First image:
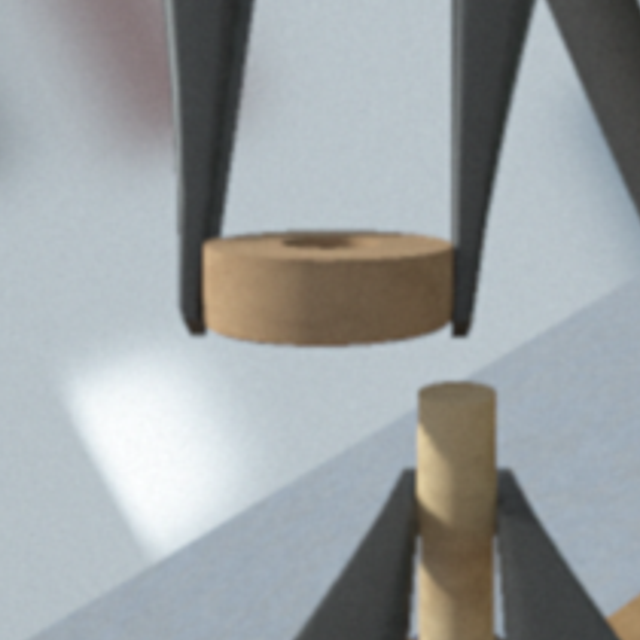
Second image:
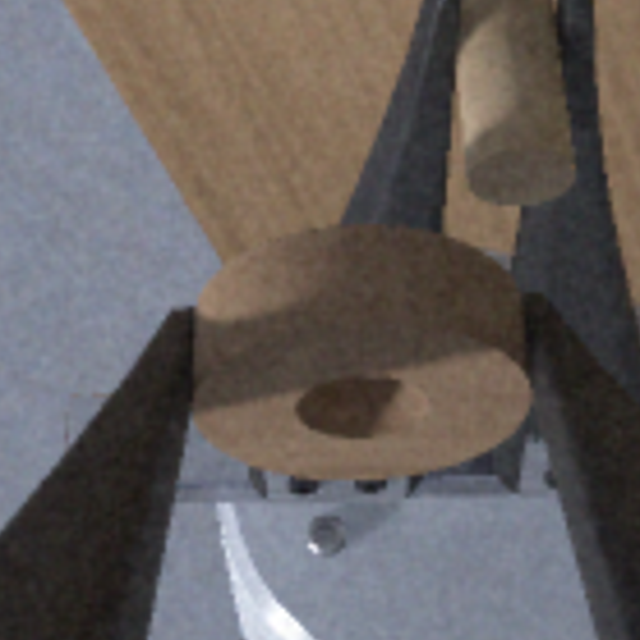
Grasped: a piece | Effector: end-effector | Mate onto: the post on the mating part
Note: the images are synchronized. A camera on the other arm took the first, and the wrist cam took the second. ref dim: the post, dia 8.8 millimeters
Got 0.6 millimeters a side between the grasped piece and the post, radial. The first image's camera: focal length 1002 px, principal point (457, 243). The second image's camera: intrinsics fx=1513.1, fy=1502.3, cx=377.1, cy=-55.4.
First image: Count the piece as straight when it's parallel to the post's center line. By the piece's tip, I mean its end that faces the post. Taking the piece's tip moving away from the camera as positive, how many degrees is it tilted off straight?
-2°

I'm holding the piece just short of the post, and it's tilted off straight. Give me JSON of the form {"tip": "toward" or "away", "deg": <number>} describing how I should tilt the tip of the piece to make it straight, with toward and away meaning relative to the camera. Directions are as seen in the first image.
{"tip": "away", "deg": 2}

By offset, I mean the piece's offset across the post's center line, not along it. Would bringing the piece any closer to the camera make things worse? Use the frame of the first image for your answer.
Yes

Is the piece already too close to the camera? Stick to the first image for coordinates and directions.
Yes

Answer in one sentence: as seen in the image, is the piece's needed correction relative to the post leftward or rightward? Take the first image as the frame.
Its needed correction is rightward.
